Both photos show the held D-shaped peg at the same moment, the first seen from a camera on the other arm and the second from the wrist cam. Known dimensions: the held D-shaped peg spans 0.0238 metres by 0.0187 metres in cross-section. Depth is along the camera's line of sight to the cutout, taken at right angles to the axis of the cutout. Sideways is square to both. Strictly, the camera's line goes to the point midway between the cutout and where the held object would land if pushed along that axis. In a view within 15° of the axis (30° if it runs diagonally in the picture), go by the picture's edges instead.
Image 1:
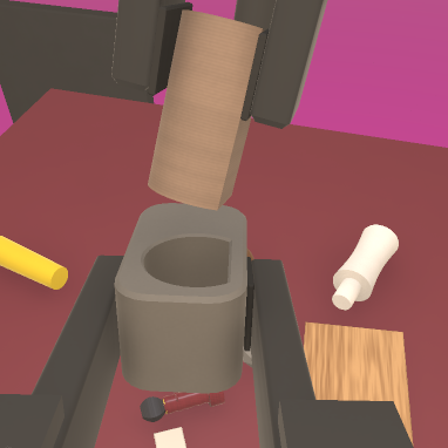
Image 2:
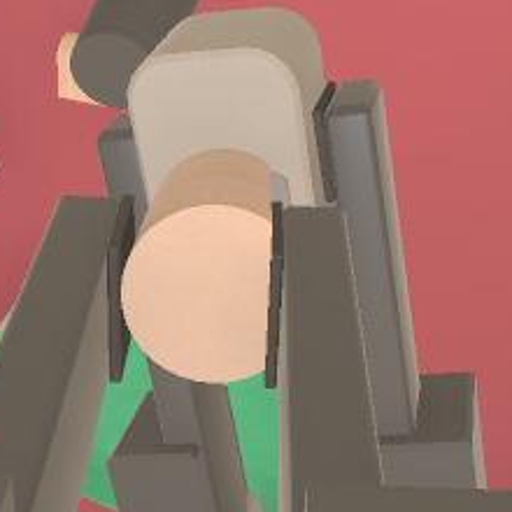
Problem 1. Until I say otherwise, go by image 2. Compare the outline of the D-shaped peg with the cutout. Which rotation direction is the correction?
Counterclockwise
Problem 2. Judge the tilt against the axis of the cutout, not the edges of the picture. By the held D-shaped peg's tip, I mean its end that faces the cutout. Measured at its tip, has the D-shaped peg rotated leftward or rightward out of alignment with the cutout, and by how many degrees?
Leftward, 5°
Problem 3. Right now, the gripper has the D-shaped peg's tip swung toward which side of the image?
Left
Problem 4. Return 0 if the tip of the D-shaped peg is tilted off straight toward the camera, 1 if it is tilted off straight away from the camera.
1
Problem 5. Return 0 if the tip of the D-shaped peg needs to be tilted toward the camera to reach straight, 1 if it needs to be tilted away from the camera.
0
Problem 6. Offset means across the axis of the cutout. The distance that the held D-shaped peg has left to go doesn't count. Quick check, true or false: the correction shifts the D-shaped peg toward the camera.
False
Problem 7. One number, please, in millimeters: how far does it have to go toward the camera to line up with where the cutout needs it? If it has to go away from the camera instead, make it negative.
-7.1 mm
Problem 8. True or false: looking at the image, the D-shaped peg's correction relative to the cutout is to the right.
True
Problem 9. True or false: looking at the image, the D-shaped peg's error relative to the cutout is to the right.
False
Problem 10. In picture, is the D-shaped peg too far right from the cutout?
No
